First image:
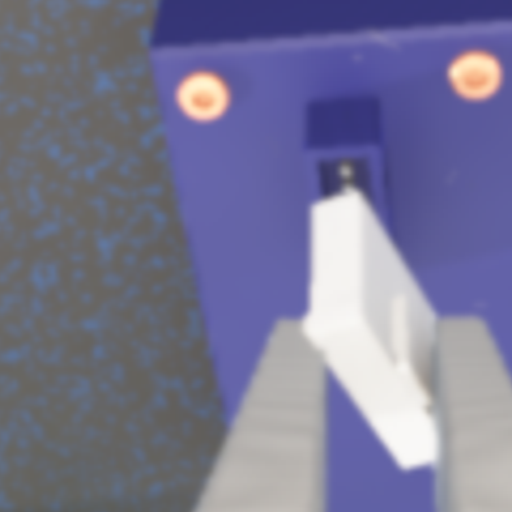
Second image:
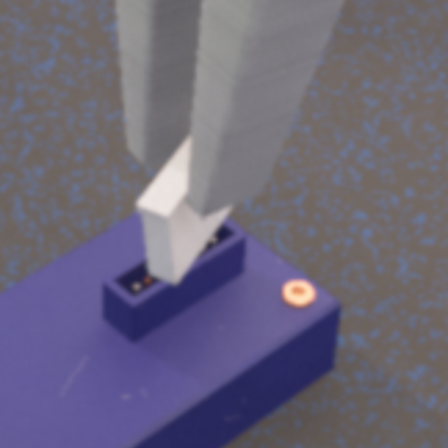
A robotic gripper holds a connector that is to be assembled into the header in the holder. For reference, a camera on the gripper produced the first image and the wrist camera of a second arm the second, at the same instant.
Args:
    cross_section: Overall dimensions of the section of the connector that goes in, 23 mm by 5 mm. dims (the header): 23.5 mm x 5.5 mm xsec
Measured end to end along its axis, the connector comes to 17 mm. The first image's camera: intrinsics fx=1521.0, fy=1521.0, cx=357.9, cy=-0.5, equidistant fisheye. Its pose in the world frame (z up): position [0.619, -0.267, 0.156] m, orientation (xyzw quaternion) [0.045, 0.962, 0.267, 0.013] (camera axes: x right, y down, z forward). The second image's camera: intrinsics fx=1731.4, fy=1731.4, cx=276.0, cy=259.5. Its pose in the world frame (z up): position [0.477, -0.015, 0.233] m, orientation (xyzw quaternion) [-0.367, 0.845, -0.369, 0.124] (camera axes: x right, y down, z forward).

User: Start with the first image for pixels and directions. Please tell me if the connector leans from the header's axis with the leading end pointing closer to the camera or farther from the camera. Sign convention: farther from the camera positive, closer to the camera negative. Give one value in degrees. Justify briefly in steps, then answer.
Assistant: If it were straight, the connector would be seen about 41° from end-on
It's seen about 48° from end-on
Its back end leans 48 - 41 = 7° farther from the camera, so its leading end points closer to the camera
Answer: -7

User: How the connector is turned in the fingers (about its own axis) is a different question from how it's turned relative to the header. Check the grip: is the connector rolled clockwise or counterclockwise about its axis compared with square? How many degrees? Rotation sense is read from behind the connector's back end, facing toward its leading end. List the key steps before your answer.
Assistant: Across its leading end, its midline runs from [358, 272] to [402, 259]
Square in the fingers, that would run from [356, 266] to [403, 266]
So it's rolled about 23° counterclockwise
Answer: 23 degrees counterclockwise

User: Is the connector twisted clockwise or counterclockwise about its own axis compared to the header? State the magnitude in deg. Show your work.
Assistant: Across its leading end, its midline runs from [358, 272] to [402, 259]
Matched to the header, that would run from [356, 267] to [403, 264]
So it's rolled about 18° counterclockwise
Answer: 18 degrees counterclockwise

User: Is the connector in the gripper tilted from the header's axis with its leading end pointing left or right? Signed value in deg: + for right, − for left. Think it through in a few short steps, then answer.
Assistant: Leading end at [380, 266]
10 mm back along its center line: [382, 338]
If it were straight, that would be at [381, 331]
The difference has a component of 0.8 px right
At about 9.9 px/mm, that's 0.8 / 9.9 = 0.1 mm
Its back end leans asin(0.1 / 10) = 1° that way, so its leading end points left
Answer: -1

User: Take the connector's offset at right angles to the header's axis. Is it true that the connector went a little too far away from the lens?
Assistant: No

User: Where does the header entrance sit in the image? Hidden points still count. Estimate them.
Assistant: [353, 242]

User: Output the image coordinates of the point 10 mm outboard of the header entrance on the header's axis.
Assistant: [352, 303]

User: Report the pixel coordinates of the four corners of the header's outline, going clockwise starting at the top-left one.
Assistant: [317, 160], [368, 156], [386, 318], [339, 321]

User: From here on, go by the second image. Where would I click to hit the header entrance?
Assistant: [175, 256]

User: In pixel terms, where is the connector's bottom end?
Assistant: [197, 233]

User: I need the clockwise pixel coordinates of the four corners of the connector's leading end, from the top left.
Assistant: [217, 183], [243, 192], [176, 285], [149, 275]

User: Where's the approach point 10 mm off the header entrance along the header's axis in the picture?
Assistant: [176, 213]

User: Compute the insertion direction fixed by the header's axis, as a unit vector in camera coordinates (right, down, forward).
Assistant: [-0.06, 0.71, 0.70]

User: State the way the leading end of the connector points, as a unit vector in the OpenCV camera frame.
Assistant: [0.02, 0.66, 0.75]

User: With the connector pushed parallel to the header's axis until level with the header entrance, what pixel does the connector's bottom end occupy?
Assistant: [196, 260]

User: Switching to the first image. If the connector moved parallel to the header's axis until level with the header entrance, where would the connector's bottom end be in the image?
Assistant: [379, 227]
